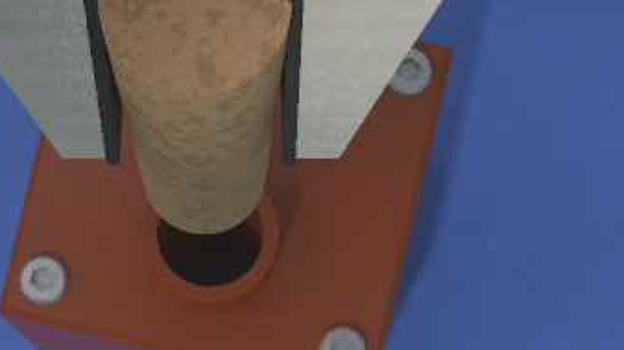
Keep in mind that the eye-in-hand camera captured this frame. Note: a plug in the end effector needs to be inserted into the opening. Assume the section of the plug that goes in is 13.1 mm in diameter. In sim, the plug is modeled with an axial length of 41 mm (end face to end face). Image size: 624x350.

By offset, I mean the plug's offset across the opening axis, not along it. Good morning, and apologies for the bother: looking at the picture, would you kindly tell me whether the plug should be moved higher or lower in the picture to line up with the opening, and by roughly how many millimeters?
Higher, by 1.9 mm

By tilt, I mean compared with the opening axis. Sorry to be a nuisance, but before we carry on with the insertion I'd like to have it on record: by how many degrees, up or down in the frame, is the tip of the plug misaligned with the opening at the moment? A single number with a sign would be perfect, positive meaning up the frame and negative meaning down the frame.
-3°

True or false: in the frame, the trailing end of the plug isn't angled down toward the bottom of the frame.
True

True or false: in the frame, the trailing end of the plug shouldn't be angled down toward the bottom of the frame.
False
